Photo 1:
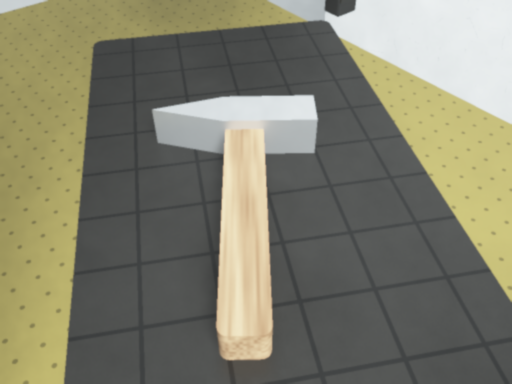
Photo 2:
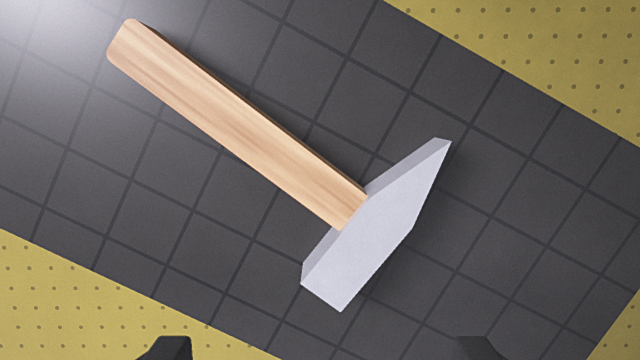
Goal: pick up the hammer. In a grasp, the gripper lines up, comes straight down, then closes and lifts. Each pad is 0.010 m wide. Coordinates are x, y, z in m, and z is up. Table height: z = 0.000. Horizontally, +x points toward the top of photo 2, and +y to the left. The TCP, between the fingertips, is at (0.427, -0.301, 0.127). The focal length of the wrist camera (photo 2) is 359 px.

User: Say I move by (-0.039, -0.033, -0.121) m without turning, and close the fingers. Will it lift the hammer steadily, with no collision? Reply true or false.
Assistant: false
